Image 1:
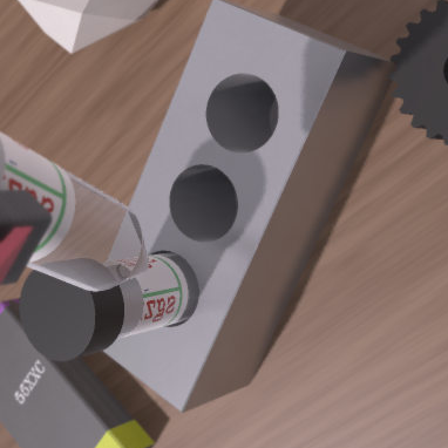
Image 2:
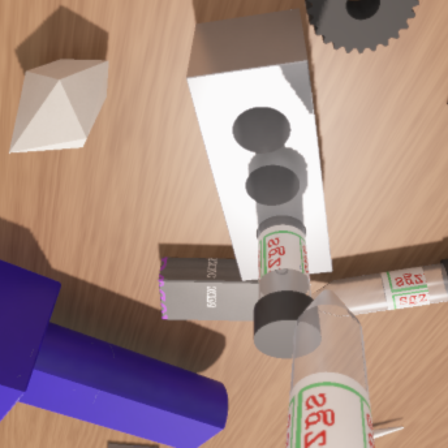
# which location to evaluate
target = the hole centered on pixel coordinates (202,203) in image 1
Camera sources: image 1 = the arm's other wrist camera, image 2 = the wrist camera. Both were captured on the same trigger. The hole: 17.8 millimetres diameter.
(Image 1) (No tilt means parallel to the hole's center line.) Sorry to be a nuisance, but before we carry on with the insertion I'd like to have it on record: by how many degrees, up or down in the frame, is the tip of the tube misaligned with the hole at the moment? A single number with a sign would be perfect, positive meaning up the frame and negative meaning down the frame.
-17°

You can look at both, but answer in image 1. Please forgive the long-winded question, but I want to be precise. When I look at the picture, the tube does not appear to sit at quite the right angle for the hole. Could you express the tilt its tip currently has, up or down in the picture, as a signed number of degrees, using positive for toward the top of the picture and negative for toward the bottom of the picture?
-17°

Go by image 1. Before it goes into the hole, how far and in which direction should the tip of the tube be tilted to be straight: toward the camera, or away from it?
7° toward the camera

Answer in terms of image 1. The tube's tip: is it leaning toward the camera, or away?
away

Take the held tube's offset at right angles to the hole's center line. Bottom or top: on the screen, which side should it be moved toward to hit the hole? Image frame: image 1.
top

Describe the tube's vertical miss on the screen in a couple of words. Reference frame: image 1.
Too far down

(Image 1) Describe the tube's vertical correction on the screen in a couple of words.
Move it up

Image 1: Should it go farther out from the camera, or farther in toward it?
Farther out from the camera, 8.5 mm.

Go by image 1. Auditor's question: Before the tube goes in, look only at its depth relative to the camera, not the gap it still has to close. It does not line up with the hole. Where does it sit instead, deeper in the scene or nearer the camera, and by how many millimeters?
Nearer the camera, 8.5 mm
